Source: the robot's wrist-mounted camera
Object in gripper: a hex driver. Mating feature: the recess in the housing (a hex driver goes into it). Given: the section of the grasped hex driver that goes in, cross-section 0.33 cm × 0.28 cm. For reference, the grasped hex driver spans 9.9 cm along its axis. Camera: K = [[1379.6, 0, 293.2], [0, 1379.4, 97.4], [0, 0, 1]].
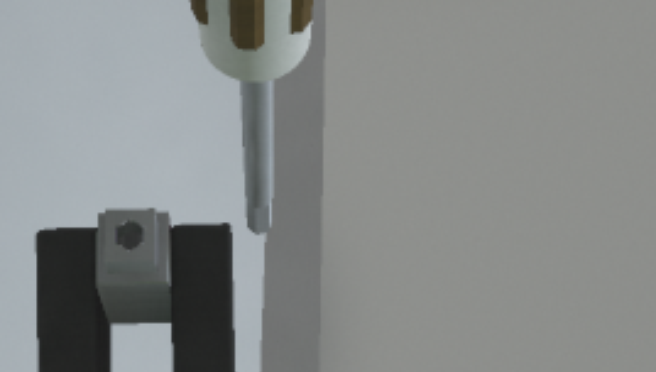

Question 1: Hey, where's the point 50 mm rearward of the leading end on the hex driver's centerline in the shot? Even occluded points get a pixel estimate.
[255, 42]
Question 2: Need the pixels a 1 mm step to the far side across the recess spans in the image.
7.4
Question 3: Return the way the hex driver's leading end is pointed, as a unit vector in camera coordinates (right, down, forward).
[-0.01, 0.42, 0.91]
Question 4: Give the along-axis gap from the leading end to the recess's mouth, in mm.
3.5 mm
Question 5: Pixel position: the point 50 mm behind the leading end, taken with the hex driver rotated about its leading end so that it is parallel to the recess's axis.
[264, 43]
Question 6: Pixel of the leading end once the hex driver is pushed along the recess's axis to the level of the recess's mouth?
[259, 233]
